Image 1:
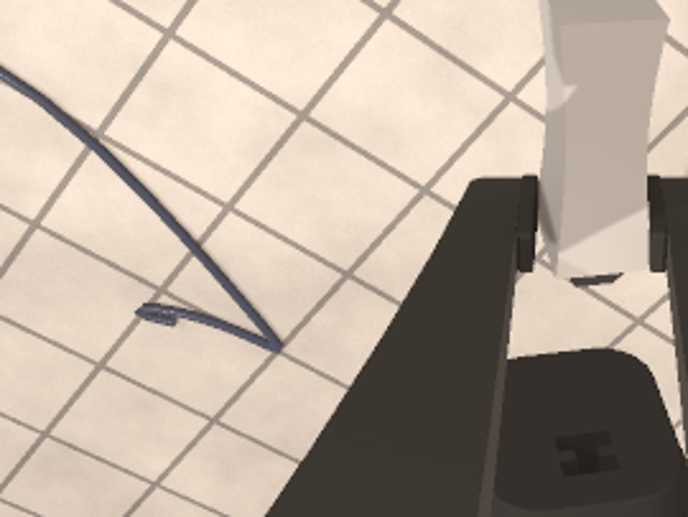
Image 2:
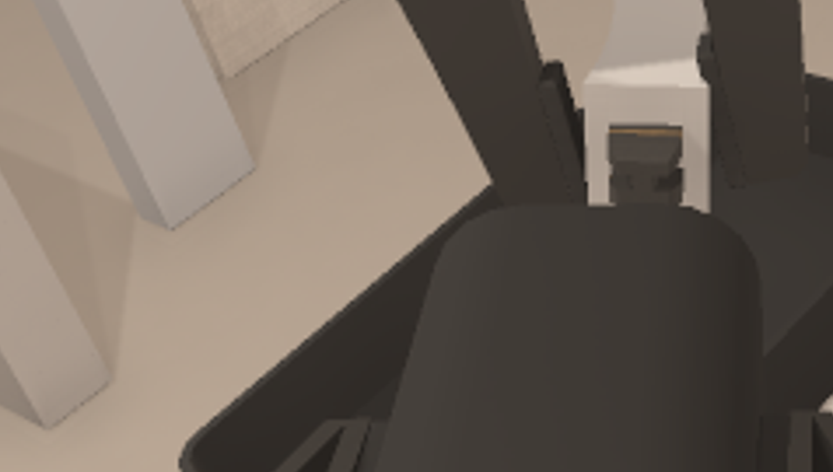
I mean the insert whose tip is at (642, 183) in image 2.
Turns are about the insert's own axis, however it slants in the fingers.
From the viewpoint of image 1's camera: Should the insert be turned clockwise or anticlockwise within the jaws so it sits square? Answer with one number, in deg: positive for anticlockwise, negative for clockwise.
-12
